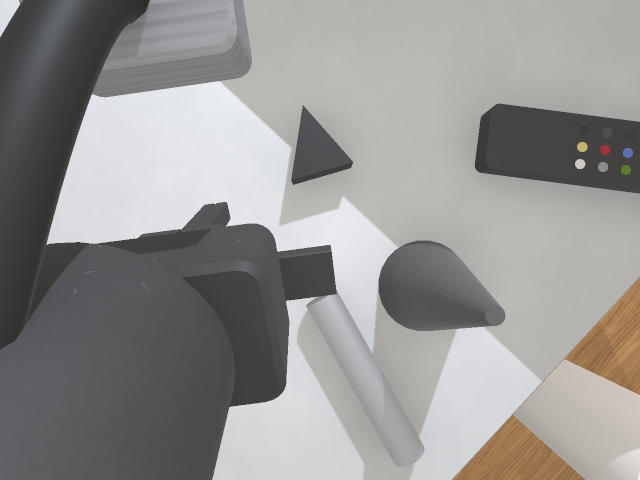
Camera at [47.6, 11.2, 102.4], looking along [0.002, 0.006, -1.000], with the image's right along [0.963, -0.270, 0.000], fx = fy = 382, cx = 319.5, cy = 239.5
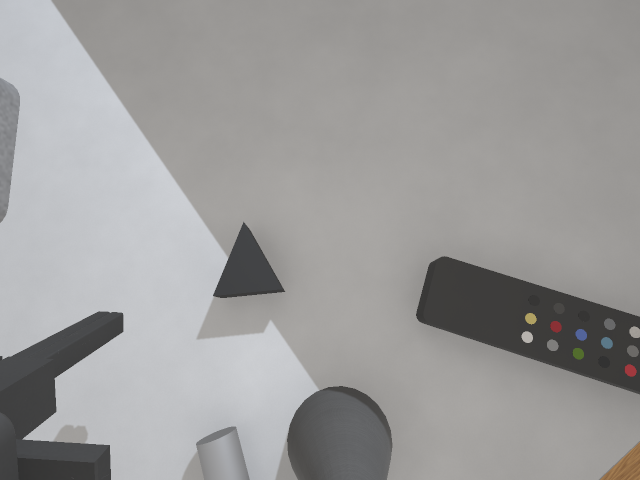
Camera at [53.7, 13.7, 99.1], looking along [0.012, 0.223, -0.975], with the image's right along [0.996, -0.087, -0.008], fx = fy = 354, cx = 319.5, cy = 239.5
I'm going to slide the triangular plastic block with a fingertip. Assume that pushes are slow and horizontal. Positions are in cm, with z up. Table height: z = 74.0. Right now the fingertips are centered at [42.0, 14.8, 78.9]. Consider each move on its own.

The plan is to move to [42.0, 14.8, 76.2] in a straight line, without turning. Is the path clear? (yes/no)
yes

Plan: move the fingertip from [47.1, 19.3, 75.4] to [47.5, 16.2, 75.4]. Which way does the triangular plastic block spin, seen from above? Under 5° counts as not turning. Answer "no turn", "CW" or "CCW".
CCW

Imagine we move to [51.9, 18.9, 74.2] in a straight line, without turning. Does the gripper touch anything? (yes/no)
yes

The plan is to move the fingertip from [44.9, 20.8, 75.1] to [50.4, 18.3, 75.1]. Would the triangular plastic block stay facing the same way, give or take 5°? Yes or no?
No

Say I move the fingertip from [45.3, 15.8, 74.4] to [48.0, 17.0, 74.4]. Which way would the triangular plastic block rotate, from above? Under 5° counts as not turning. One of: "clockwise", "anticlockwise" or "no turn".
anticlockwise

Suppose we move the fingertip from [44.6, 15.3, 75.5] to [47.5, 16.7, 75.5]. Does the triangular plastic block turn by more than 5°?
Yes.

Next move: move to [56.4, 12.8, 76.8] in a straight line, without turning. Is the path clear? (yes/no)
yes

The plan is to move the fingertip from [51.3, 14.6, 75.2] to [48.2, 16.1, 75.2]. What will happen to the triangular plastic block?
It slides, and turns clockwise by about 10° (seen from above).

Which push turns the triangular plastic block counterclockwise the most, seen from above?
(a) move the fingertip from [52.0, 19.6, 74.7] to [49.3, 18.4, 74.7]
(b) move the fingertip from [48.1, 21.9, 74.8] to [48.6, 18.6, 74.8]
(a)

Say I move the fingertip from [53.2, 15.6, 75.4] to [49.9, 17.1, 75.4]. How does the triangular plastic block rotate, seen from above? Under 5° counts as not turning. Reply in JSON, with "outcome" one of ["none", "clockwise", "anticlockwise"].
{"outcome": "clockwise"}

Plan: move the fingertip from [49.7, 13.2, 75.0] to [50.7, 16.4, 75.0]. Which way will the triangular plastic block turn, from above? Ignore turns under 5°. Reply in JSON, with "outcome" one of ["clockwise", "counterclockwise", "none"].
{"outcome": "counterclockwise"}
